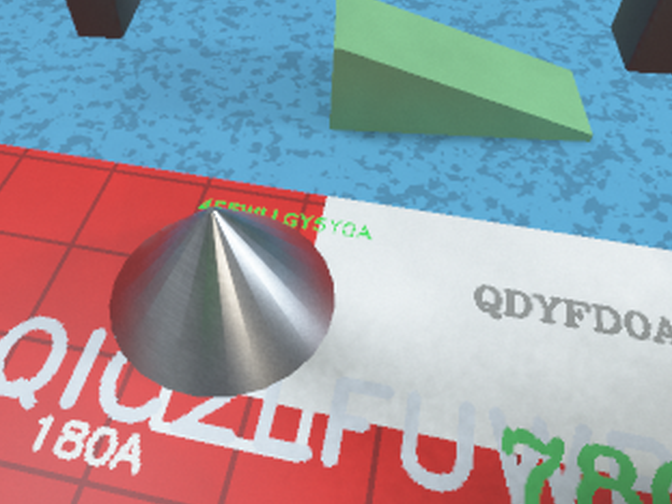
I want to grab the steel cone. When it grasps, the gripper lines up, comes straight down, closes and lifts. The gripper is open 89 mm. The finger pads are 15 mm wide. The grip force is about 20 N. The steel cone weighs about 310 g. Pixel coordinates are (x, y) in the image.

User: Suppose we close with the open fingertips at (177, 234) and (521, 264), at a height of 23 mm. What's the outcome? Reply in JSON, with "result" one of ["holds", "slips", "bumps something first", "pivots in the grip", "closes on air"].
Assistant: {"result": "bumps something first"}
